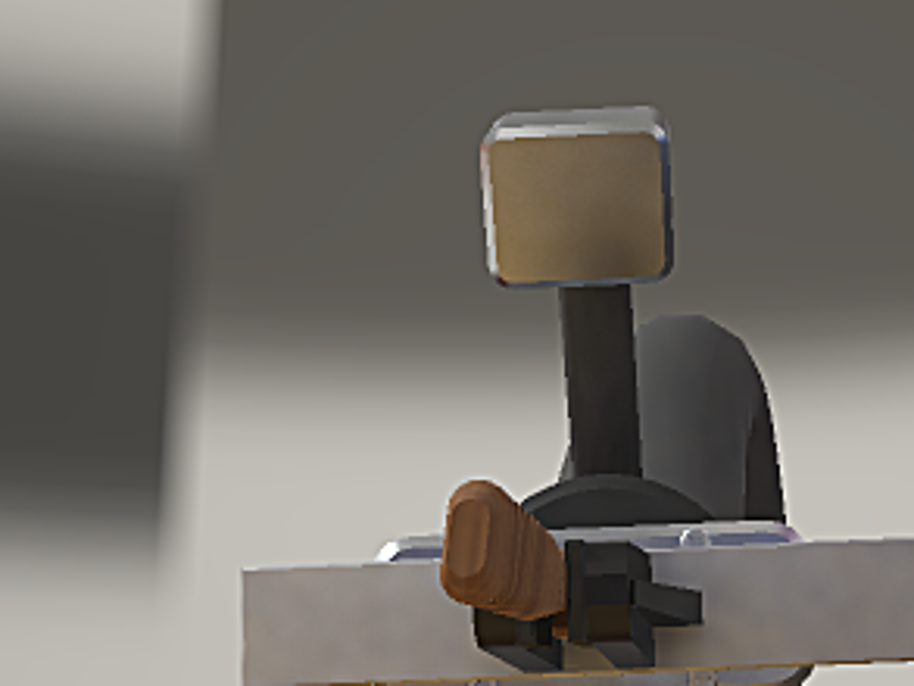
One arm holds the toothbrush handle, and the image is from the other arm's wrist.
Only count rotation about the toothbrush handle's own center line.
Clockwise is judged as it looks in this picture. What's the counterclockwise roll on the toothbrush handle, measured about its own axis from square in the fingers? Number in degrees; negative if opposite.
-9
